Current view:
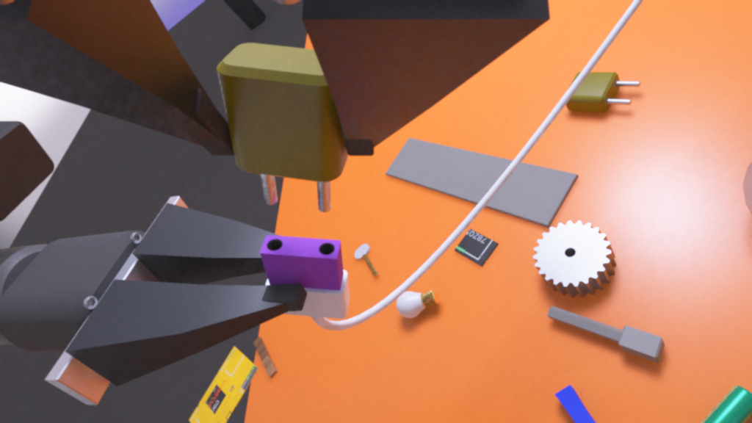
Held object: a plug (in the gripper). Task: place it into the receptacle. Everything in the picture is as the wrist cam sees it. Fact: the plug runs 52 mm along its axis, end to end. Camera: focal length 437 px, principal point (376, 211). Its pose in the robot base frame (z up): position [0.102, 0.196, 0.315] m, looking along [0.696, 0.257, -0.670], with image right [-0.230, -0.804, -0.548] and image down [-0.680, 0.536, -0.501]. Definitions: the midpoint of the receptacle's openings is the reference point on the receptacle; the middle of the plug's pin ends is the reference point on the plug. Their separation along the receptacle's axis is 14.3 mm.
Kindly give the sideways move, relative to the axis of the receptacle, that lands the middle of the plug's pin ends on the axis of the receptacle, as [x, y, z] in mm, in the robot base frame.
[-6.3, 1.3, 0.9]

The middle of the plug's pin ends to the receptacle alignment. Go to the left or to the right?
Left

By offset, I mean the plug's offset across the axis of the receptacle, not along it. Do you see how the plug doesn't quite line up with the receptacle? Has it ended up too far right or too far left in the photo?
It's ended up too far right.

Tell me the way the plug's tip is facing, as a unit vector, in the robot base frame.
[-0.03, 0.61, -0.79]

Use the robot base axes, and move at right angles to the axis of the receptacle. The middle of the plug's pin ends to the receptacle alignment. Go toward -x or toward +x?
-x

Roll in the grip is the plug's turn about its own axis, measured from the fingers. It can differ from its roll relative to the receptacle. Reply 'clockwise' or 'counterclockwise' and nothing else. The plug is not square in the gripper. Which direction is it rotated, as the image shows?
clockwise

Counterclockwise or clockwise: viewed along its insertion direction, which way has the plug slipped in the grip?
It has slipped clockwise in the grip.

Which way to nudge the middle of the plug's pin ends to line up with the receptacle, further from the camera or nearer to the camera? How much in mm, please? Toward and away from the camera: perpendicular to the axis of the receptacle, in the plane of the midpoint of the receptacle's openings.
Nearer, 6.2 mm

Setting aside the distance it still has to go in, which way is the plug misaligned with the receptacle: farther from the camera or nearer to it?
Farther

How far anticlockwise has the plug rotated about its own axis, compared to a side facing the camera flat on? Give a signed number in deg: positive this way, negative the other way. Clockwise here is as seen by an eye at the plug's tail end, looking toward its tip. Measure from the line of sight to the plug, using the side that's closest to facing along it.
-20

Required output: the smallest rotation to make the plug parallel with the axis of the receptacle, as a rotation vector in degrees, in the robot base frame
[-4, -1, -1]

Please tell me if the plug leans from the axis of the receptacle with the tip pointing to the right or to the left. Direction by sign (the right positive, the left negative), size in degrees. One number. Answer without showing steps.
-4

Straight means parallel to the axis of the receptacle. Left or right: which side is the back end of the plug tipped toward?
Right

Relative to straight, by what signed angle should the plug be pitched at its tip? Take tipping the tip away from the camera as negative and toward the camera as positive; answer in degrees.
-2°
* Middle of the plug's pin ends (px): (298, 205)
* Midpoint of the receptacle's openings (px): (300, 246)
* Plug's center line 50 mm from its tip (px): (284, 65)
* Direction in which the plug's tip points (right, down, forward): [-0.04, 0.74, 0.67]
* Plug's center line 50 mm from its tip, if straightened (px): (272, 69)
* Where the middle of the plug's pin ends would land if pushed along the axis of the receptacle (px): (303, 233)
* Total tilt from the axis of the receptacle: 4°
